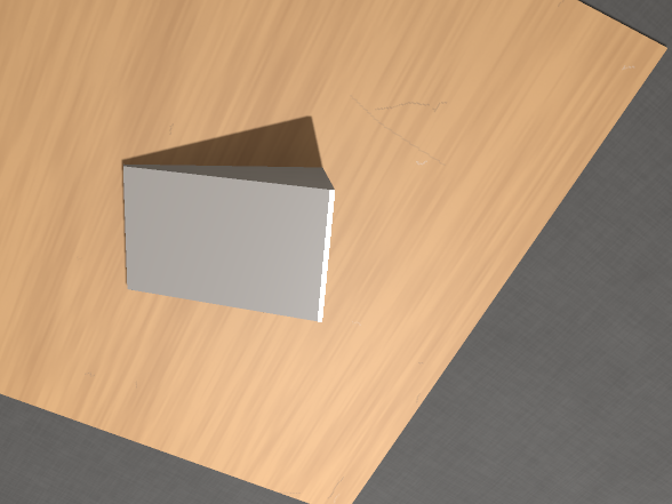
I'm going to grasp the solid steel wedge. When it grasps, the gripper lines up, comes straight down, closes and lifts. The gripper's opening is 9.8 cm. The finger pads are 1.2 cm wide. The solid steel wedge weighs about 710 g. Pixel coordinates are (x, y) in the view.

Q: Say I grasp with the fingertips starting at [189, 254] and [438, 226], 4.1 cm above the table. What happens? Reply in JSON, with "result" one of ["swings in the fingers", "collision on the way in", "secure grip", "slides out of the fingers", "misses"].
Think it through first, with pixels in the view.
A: Way in: clear.
Between the pads: nothing. They close 0.9 cm short of it.
Answer: {"result": "misses"}
